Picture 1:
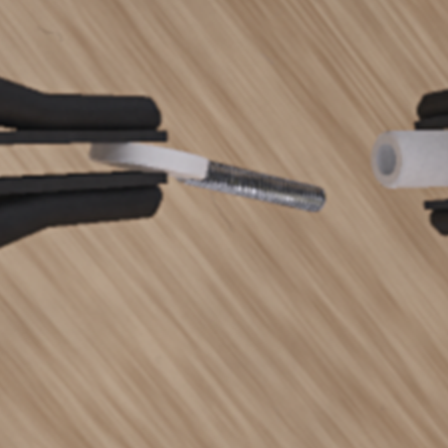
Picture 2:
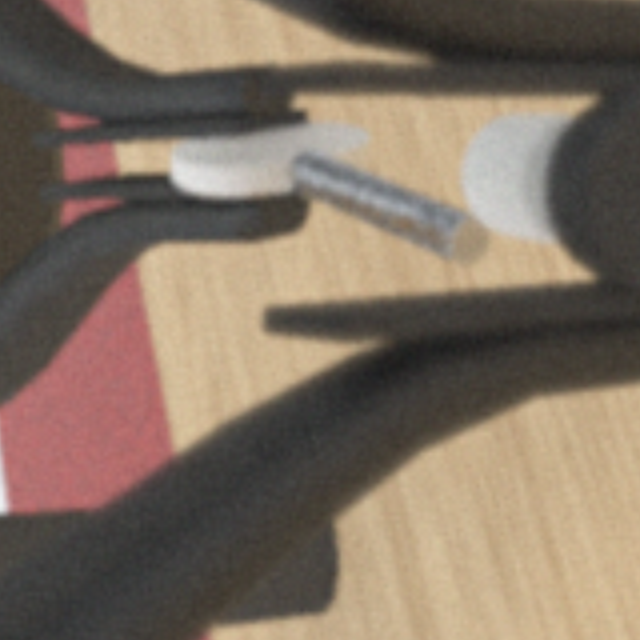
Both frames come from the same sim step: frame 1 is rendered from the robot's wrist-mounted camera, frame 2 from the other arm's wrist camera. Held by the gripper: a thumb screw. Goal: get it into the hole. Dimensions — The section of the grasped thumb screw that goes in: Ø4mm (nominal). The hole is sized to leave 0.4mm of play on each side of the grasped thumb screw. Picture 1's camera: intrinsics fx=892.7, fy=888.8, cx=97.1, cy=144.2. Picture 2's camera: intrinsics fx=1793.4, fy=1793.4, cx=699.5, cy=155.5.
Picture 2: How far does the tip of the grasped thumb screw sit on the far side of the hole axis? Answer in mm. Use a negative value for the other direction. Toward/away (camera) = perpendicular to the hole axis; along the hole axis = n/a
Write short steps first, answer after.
Picture 2: tip at (471,241), hole at (518,174)
Picture 1: tip at (317,199), hole at (386,159)
Let g be the gap along the axis, d the offset away from picture 2's camera, and s the offset downward in picture 2
s ≈ 5.3 mm
In picture 2 it looks 2.9 mm out along the axis: 0.38 g - 0.93 d + 0.05 s = 2.9
In picture 1 it looks 9.6 mm out along the axis: 0.82 g + 0.55 d - 0.16 s = 9.6
Solving: g = 11.5 mm, d = 1.9 mm
Answer: 1.9
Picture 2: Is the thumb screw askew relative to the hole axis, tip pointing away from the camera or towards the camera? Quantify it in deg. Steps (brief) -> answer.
Tip at (471,241)
30 mm back along its center line: (272,156)
If it were straight, that would be at (353,216)
The difference has a component of 94.3 px towards the camera
At about 11.18 px/mm, that's 94.3 / 11.18 = 8.4 mm
Its tail end leans asin(8.4 / 30) = 16° that way, so its tip points away from the camera
Answer: 16° away
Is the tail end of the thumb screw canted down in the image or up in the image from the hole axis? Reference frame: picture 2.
Up
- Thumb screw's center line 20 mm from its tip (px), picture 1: (207,174)
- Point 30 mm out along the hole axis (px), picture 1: (197,163)
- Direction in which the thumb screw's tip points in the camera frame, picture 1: [0.85, 0.20, 0.49]
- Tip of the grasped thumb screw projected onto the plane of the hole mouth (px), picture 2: (529,254)
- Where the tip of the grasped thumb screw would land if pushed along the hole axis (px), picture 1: (386,197)
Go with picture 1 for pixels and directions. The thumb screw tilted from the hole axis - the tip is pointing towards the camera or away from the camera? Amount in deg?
14° away
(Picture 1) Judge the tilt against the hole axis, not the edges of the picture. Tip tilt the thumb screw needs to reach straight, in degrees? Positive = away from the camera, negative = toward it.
-14°
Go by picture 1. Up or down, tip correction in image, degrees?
Up 11°
